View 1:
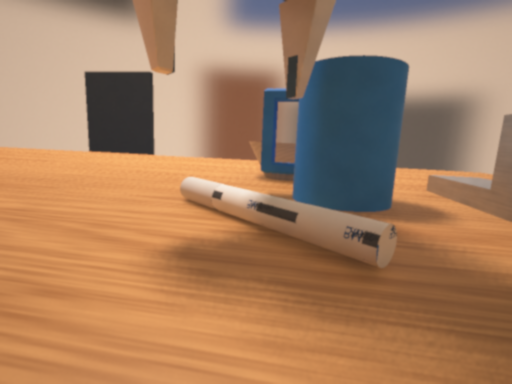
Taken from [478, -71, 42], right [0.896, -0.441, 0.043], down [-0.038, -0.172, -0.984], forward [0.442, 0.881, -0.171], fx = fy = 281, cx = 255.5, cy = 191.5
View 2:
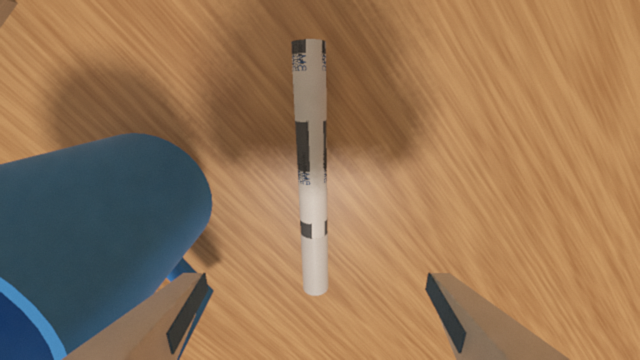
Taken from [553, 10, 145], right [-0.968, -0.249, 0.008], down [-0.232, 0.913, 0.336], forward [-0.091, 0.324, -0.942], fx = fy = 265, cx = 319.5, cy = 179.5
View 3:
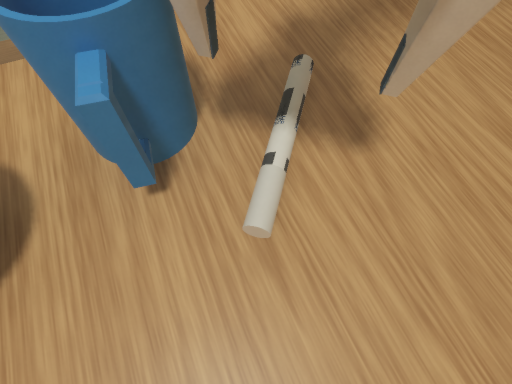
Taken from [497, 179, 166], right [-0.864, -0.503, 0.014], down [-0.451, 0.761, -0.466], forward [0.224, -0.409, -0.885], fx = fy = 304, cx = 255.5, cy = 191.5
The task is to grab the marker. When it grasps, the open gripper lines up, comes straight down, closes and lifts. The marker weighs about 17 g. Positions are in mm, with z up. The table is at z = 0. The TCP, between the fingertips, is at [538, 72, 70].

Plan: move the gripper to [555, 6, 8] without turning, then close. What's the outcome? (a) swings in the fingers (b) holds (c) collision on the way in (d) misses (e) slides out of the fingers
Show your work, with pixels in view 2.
Open fingertips: [236, 76] and [393, 77]
Their height above the table: 8 mm
Way in: clear.
The fingers overlap it by 8 mm from their tips.
Width at the pads: 15 mm
Once gripped, the pads press on it about 5° from head-on.
Weight: about 17 g
Center of mass: [312, 184], 55 mm horizontally from the middle of where it's gripped
The pads can hold that.
Answer: b
